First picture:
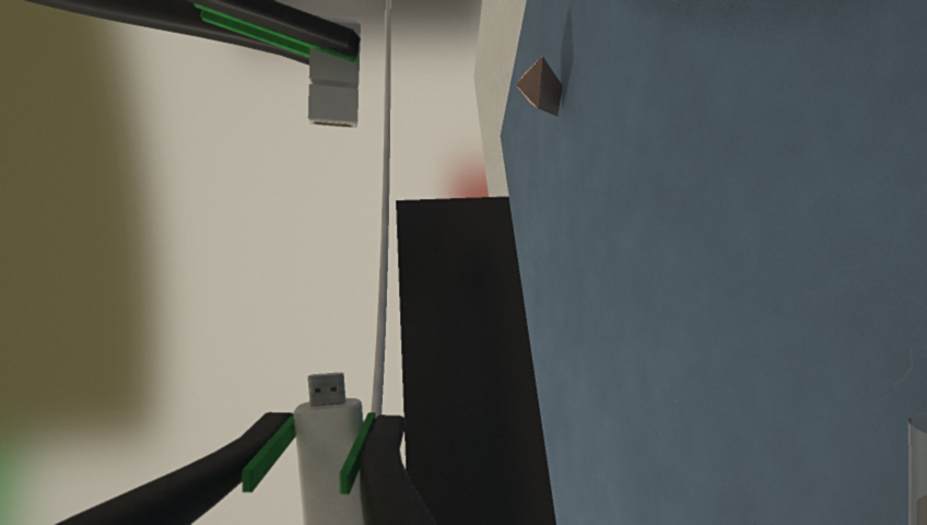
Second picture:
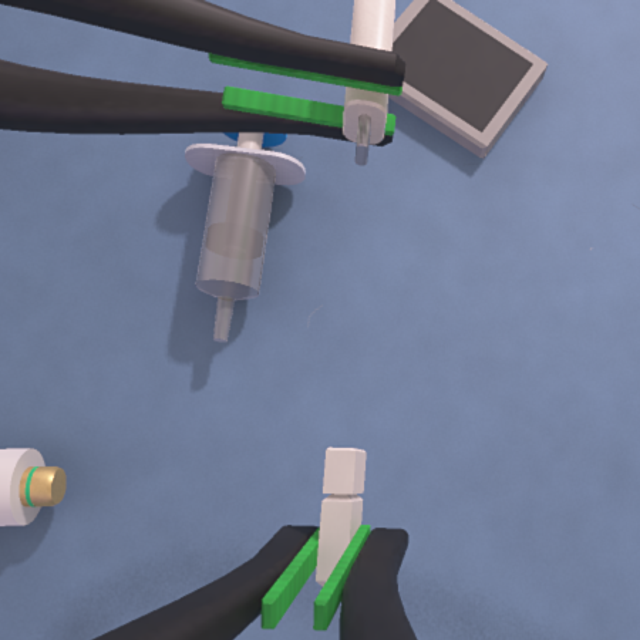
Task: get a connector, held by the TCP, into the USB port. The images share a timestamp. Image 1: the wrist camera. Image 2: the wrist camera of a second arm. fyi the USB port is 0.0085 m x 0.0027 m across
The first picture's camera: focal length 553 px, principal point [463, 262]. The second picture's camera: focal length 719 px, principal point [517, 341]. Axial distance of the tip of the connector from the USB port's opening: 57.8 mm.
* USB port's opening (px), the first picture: [333, 124]
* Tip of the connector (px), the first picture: [325, 374]
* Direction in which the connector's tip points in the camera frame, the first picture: [-0.07, -1.00, -0.03]
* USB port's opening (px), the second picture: [347, 448]
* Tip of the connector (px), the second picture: [361, 155]
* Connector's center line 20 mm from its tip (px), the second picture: [369, 70]
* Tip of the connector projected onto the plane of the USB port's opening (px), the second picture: [339, 448]
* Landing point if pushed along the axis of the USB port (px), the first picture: [332, 122]
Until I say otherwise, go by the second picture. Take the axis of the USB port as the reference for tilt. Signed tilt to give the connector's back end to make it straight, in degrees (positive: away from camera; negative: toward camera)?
-6°
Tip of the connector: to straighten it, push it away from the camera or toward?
Away
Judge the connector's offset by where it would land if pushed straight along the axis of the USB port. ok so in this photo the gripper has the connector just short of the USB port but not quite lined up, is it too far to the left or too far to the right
too far to the left
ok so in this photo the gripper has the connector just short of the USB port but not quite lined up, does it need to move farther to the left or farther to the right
farther to the right
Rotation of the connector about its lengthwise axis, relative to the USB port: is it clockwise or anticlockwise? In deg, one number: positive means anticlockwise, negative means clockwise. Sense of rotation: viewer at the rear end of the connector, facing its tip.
+12
